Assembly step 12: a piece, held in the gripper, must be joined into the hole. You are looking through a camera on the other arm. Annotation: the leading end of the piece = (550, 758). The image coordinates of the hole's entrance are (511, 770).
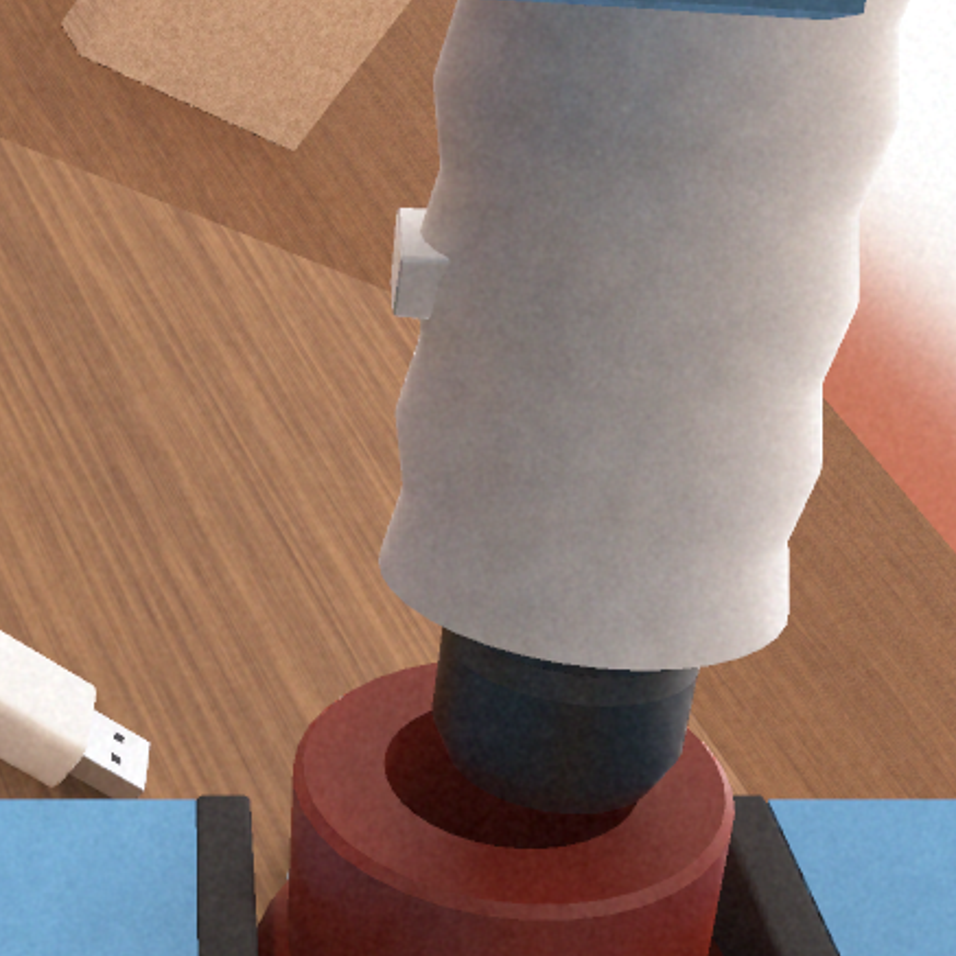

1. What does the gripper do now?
Swing the piece's tail end 2° left and 5° toward the camera, pivoting on its tip. Move the piece 1.5 mm left and 1.5 mm away from the camera. Then push it straight in.
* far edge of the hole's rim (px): (520, 702)
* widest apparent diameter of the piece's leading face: 209 px
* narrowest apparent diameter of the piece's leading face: 100 px
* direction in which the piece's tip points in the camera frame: [-0.06, 0.89, 0.44]
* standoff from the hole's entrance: 1.8 mm
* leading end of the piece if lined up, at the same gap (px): (515, 732)
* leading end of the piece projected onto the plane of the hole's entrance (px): (545, 796)
